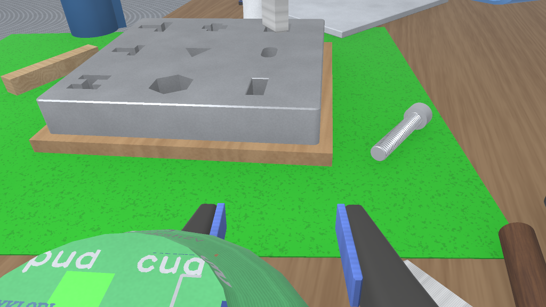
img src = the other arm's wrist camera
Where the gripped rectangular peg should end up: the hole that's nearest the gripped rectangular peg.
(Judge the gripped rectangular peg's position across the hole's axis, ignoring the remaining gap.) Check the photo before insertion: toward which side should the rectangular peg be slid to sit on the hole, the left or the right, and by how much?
The left, 9.5 mm
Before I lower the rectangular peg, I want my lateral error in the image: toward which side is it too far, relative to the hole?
The right.
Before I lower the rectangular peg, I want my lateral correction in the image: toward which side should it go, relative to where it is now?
The left.
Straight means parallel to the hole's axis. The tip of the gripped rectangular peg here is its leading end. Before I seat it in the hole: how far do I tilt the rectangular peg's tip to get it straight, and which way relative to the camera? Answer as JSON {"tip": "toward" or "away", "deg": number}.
{"tip": "away", "deg": 5}
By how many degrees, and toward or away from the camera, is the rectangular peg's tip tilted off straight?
5 degrees, toward the camera.
